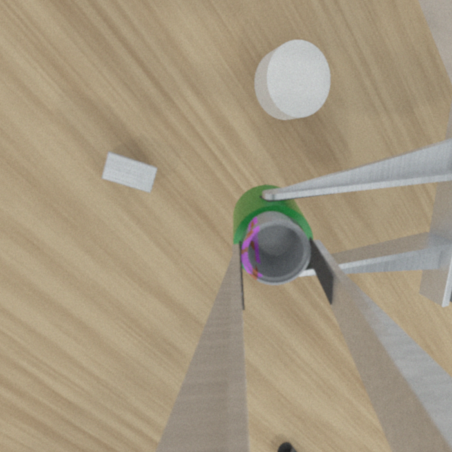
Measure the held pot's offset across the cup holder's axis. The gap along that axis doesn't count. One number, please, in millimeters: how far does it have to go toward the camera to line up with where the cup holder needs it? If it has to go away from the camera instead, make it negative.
-6.0 mm

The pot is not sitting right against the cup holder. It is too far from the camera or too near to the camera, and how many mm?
Too near to the camera, by 6.0 mm.

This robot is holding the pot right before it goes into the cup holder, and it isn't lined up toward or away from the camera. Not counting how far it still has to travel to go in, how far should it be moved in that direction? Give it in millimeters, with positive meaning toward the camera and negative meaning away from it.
-6.0 mm
